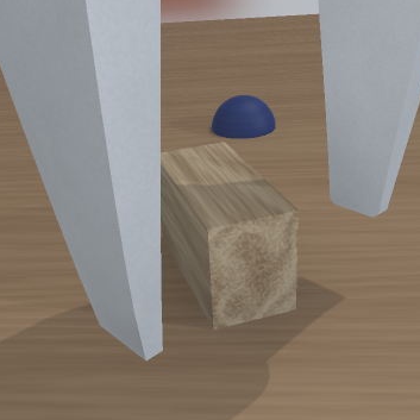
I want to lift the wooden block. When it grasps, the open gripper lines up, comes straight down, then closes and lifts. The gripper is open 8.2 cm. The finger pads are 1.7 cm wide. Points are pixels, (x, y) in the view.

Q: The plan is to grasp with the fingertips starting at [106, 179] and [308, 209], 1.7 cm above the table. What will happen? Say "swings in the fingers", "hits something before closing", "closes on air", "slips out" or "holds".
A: slips out
